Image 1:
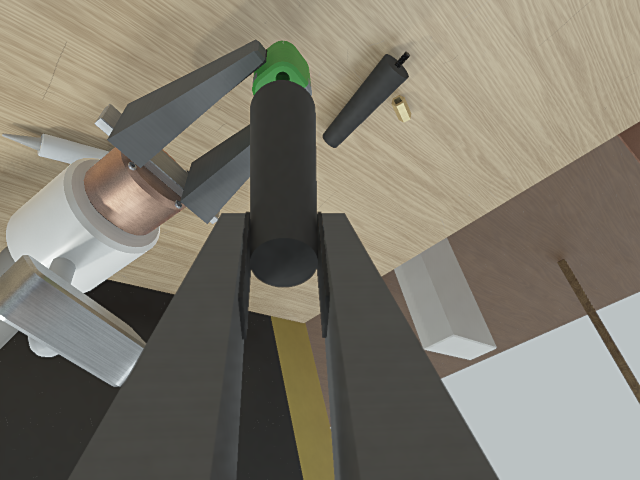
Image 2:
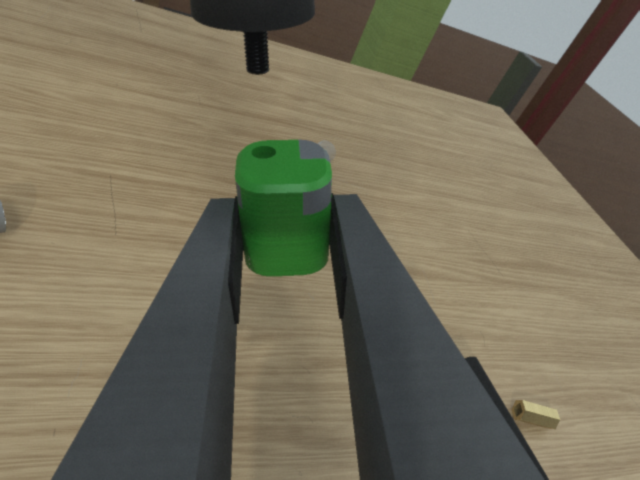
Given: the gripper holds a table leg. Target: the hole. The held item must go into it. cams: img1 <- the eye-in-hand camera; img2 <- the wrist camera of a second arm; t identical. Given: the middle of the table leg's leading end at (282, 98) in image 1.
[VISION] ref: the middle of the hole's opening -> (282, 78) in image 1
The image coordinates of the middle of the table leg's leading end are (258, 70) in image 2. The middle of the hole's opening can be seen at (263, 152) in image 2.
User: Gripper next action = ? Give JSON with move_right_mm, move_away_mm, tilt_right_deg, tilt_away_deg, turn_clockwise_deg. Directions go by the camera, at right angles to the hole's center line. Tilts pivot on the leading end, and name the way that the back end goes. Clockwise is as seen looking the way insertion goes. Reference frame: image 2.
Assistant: {"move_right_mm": 0.0, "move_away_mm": 0.0, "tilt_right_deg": 0, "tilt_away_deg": 0, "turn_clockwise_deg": 0}
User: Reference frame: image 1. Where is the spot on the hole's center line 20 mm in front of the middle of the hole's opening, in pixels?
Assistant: (282, 95)
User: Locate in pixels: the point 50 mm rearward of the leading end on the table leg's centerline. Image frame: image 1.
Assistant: (283, 154)
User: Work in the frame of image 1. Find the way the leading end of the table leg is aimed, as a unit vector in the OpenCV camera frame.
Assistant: [-0.06, -0.66, 0.75]
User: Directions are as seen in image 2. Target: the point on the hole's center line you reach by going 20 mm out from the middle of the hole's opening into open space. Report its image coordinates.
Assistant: (258, 83)
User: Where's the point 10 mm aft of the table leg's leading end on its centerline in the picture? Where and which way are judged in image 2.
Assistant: (255, 28)
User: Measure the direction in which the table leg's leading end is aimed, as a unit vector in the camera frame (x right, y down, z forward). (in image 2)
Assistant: [-0.02, 0.74, 0.67]
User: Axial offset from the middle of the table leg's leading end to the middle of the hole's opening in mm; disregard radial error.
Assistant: 23.4 mm
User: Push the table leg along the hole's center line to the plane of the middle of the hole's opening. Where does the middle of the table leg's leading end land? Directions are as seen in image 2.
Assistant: (263, 152)
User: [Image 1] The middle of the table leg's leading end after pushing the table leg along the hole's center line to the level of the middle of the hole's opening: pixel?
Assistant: (282, 78)
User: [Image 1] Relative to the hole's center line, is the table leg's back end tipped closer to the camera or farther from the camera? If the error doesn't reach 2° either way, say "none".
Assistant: none
